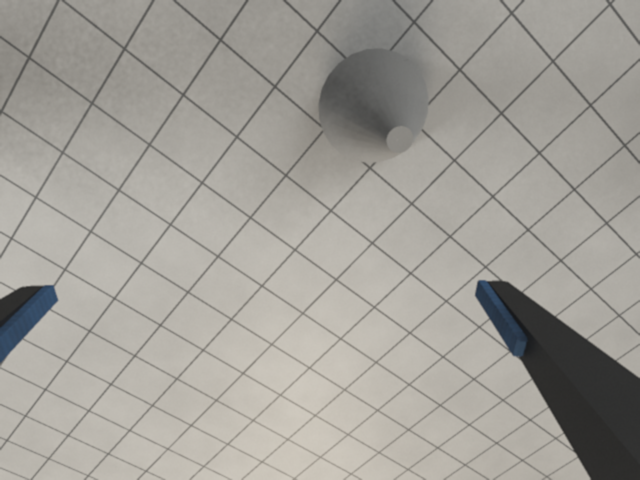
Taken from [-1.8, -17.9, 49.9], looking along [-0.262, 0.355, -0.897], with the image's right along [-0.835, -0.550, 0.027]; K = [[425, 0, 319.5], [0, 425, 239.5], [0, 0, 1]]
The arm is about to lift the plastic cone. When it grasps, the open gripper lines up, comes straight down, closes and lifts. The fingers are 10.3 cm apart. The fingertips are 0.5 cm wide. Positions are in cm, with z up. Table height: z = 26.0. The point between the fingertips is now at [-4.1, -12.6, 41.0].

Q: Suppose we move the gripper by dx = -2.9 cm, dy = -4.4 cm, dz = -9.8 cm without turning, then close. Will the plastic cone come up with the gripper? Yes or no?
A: Yes

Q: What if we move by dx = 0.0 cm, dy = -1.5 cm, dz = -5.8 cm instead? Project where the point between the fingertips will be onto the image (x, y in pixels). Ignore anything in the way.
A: [304, 169]

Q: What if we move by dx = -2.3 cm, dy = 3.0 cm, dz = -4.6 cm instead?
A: [291, 307]
